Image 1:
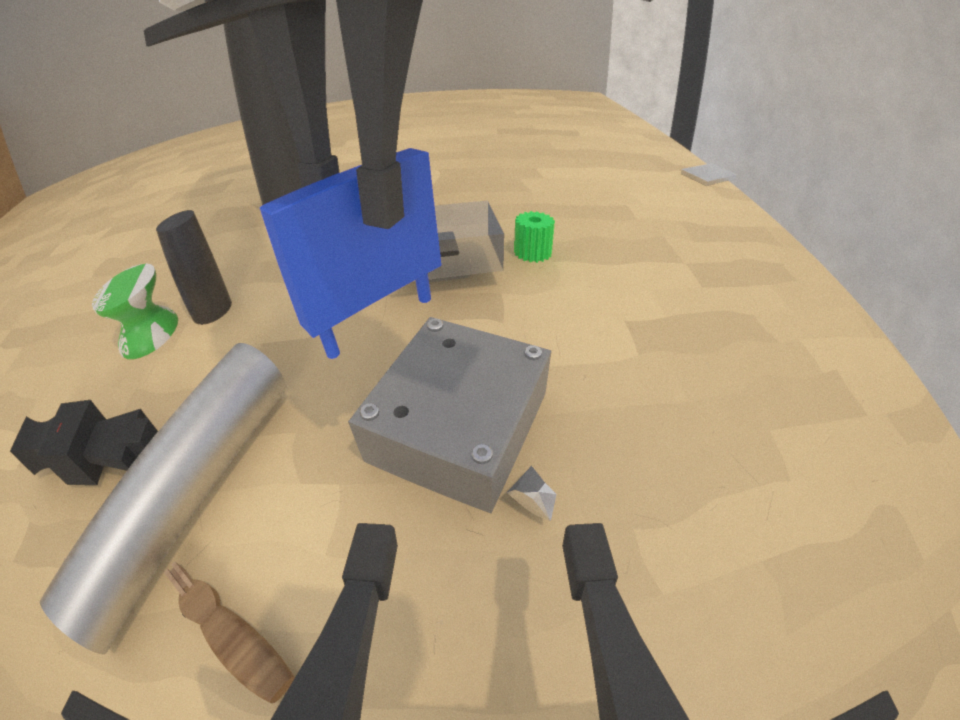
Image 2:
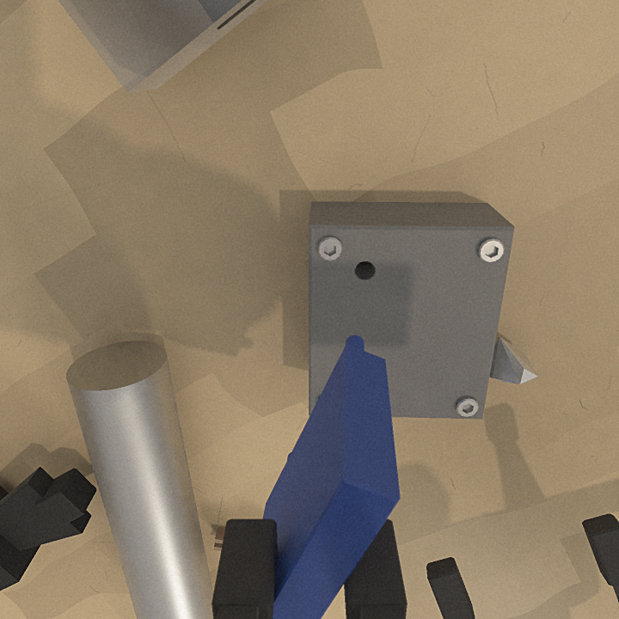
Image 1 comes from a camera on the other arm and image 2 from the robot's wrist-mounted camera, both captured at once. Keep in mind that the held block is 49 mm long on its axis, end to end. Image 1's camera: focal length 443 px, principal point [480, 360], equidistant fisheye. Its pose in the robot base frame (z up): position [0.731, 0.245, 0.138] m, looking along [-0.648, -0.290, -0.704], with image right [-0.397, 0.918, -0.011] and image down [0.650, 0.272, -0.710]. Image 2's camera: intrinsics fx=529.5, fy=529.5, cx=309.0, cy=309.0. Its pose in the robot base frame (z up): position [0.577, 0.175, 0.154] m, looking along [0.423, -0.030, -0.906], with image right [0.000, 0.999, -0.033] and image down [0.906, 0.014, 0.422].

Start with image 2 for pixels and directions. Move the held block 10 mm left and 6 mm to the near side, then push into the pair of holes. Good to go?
No. That move goes the wrong way. Swing the held block's tail end 2.4° right, pivoting on its leading end. Turn it 22.1° counterclockwise, as seen from its tail end. Move the held block 10 mm right and 6 mm to the near side. Then guide it straight in.
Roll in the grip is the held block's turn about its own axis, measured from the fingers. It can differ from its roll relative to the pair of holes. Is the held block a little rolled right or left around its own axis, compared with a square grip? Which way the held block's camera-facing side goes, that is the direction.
Right
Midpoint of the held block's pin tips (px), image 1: [381, 326]
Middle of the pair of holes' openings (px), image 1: [426, 374]
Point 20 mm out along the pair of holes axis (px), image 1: [420, 331]
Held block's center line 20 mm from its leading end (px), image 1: [368, 272]
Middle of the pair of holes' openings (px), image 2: [362, 332]
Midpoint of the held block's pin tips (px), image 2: [323, 402]
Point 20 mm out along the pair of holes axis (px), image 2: [366, 371]
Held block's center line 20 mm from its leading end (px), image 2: [318, 460]
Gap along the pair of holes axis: 24 mm
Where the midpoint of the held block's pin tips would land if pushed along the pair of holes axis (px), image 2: [324, 352]
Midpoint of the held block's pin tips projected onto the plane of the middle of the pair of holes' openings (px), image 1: [392, 378]
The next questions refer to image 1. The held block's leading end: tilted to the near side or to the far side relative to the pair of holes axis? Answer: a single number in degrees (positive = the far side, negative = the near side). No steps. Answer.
-1.4
